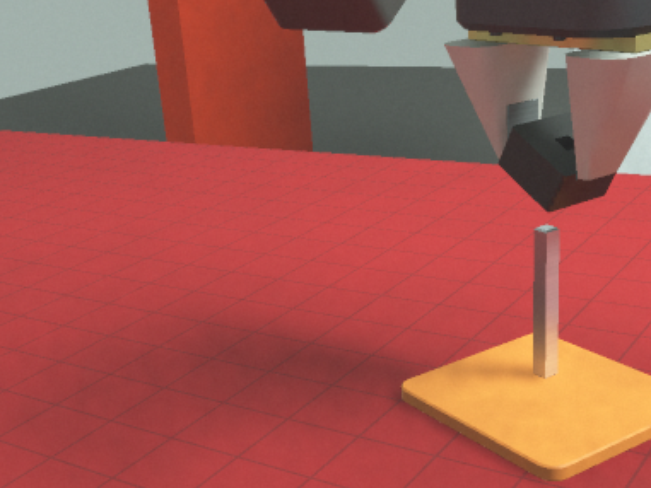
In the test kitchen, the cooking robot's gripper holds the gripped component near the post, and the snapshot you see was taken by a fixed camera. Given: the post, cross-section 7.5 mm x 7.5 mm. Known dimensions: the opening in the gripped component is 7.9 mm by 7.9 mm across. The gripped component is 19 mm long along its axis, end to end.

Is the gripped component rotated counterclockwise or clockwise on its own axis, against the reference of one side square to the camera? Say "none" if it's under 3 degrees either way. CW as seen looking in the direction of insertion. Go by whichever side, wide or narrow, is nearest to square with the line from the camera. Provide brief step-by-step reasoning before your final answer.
Across its leading end, its midline runs from (525, 155) to (577, 204)
Square to the camera, that would run from (513, 163) to (589, 194)
So it's rolled about 35° clockwise
So: clockwise
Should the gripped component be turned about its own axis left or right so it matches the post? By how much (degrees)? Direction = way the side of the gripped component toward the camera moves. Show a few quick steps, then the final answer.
Across its leading end, its midline runs from (525, 155) to (577, 204)
Matched to the post, that would run from (525, 155) to (577, 204)
So it's rolled about 0°
So: 0 degrees
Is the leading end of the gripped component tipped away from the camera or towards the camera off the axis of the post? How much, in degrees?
away, 21 degrees
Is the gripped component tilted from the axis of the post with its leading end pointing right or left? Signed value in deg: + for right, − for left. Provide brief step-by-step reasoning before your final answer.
Leading end at (551, 179)
10 mm back along its center line: (559, 160)
If it were straight, that would be at (551, 155)
The difference has a component of 8.4 px right
At about 2.53 px/mm, that's 8.4 / 2.53 = 3.3 mm
Its back end leans asin(3.3 / 10) = 19° that way, so its leading end points left
So: -19
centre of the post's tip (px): (546, 227)
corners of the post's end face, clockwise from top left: (536, 227), (546, 224), (556, 227), (546, 230)
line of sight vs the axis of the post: 72 degrees
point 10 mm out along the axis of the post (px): (546, 204)
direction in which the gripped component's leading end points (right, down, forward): [-0.17, 0.68, 0.71]
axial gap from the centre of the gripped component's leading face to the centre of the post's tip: 20.6 mm
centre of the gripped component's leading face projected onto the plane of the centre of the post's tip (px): (550, 226)
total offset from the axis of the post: 1.8 mm
